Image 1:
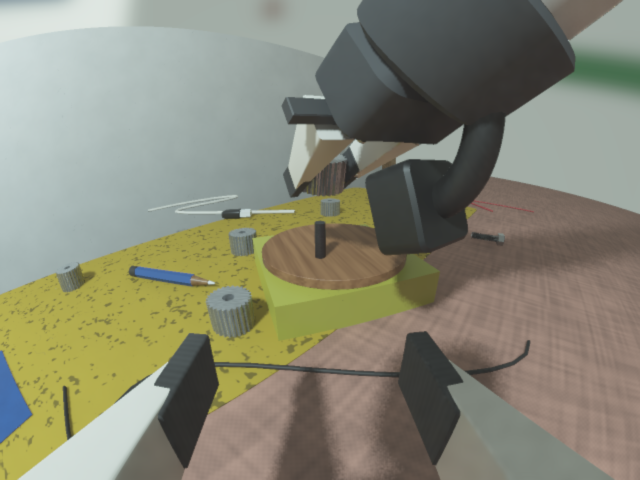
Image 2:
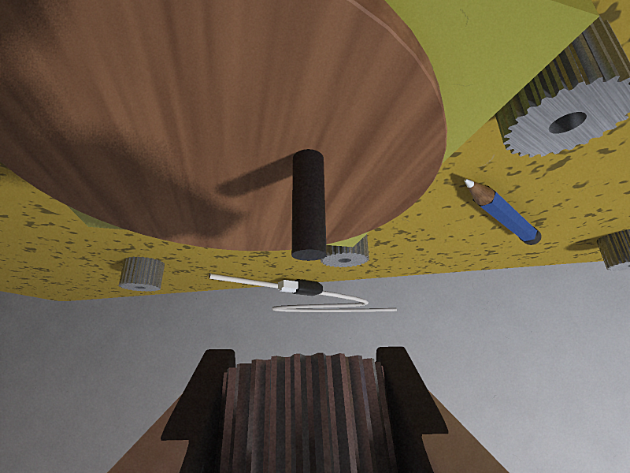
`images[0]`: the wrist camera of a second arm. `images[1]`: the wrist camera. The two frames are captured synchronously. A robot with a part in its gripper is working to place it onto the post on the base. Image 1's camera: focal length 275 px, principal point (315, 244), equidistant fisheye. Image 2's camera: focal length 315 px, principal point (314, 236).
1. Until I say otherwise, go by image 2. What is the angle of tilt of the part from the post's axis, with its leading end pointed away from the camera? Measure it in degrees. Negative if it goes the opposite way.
+12.6

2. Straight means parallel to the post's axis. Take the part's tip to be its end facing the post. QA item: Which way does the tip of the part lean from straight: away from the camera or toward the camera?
The tip leans 12.6° away from the camera.
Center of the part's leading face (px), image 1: (320, 187)
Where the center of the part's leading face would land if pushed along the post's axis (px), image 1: (321, 222)
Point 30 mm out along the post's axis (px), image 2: (310, 425)
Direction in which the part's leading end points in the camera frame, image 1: [-0.06, 0.83, 0.55]
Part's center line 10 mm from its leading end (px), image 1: (322, 171)
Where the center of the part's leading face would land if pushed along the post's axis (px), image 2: (303, 255)
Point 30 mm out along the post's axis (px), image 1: (319, 174)

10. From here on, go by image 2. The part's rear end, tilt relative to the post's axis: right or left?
Right
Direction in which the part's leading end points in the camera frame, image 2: [-0.06, -0.82, 0.57]
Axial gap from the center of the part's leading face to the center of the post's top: 22.0 mm
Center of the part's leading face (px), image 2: (304, 373)

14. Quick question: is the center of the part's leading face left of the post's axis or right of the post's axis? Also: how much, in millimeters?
1.1 mm left
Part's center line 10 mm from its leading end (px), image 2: (306, 441)
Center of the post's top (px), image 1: (319, 222)
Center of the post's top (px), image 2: (309, 255)
